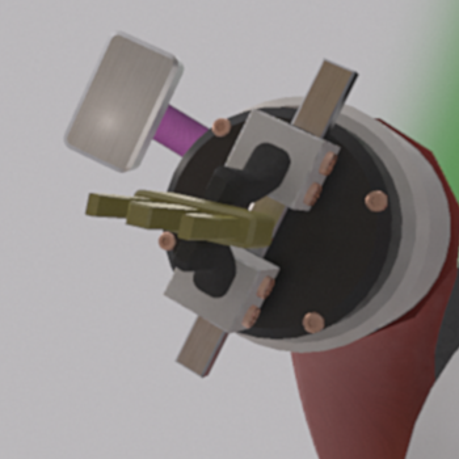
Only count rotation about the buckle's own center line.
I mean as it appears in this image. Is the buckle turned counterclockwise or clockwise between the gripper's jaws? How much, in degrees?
15° counterclockwise
